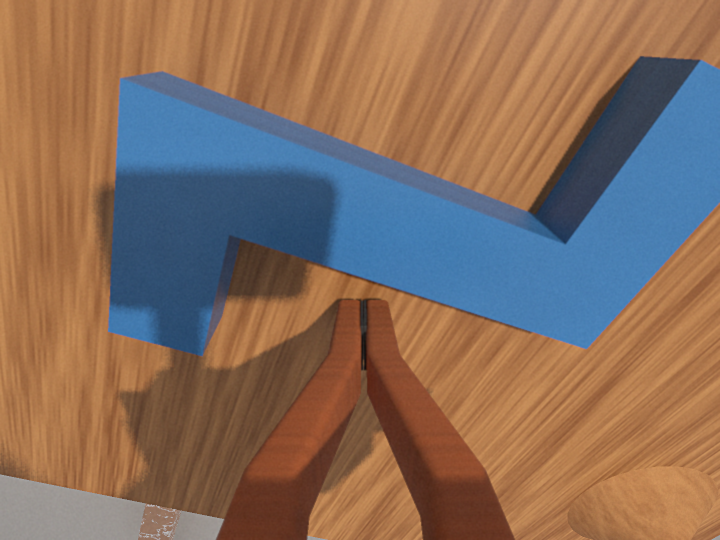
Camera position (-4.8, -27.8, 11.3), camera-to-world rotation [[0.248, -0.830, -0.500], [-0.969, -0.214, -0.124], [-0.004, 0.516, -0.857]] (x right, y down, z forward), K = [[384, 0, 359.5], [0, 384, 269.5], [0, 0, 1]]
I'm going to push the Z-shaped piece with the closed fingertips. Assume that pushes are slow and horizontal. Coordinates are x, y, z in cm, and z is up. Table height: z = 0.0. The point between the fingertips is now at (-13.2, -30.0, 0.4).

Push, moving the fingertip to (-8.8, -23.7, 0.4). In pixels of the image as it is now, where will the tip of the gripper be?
(185, 160)

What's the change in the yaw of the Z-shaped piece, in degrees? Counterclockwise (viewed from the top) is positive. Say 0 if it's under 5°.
-18

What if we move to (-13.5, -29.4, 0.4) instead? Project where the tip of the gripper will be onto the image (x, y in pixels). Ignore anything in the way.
(343, 324)
